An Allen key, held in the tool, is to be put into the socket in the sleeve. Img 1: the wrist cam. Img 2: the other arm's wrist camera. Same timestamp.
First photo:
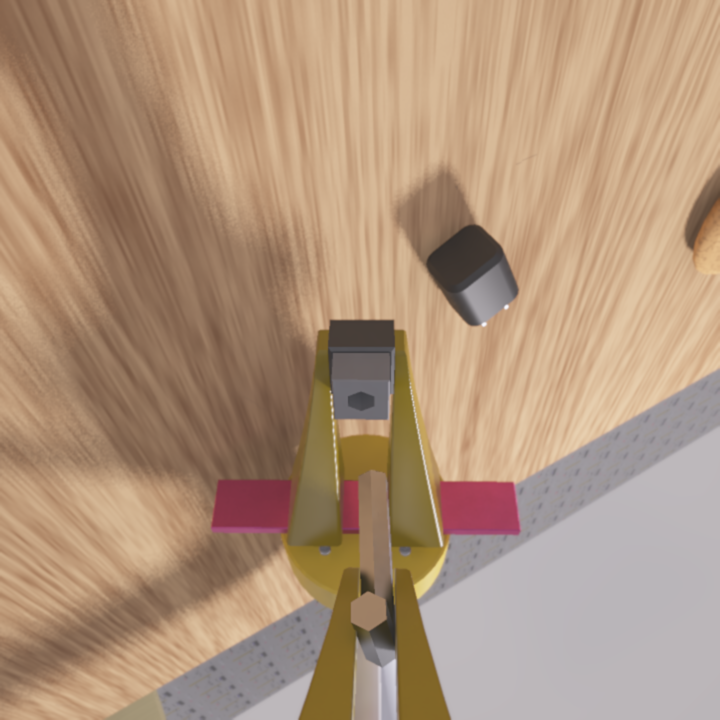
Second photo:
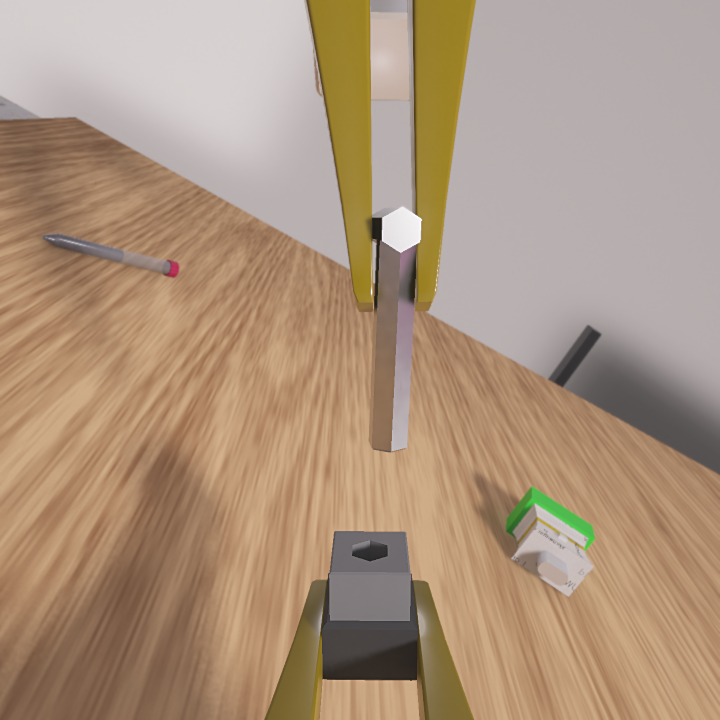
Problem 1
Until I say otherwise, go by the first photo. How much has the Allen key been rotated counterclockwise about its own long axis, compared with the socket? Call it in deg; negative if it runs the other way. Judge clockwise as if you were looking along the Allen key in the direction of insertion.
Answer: 9
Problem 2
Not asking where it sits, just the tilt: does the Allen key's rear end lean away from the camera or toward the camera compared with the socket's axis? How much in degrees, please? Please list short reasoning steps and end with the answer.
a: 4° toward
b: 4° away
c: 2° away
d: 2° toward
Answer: Tip at (372, 477)
30 mm back along its center line: (377, 588)
If it were straight, that would be at (372, 589)
The difference has a component of 1.7 px toward the camera
At about 1.98 px/mm, that's 1.7 / 1.98 = 0.9 mm
Its rear end leans asin(0.9 / 30) = 2° that way, so its tip points away from the camera
=> d
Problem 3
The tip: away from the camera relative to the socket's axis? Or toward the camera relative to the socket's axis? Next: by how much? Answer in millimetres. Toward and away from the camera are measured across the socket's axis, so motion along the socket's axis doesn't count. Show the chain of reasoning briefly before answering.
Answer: The first photo: tip at (372, 477), socket at (361, 401)
The second photo: tip at (387, 446), socket at (370, 550)
Let g be the gap along the axis, d the offset away from the first photo's camera, and s the offset to the right in the first photo
s ≈ 3.4 mm
In the first photo it looks 19.5 mm out along the axis: 0.76 g + 0.65 d - 0.01 s = 19.5
In the second photo it looks 19.6 mm out along the axis: 0.87 g - 0.5 d - 0.01 s = 19.6
Solving: g = 23.8 mm, d = 2.2 mm
=> away, 2.2 mm
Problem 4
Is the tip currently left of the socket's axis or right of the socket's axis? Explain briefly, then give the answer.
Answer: Tip at (372, 477), socket at (361, 401)
Gap along the axis ≈ 23.9 mm
Pushed straight in, it lands at (373, 406)
Its miss has a component of 12.0 px right
Scale that way ≈ 3.55 px/mm
Offset = 12.0 / 3.55 = 3.4 mm
=> right
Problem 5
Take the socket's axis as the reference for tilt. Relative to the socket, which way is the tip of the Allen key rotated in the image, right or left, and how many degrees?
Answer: Left, 2 degrees
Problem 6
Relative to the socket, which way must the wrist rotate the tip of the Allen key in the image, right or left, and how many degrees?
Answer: Right, 2 degrees
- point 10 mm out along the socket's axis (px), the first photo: (360, 429)
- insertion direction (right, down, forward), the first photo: [0.02, -0.72, 0.70]
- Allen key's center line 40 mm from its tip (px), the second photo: (396, 239)
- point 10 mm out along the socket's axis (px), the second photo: (370, 506)
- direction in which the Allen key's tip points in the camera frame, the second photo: [-0.03, 0.98, 0.21]
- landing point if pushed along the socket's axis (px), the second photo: (386, 556)
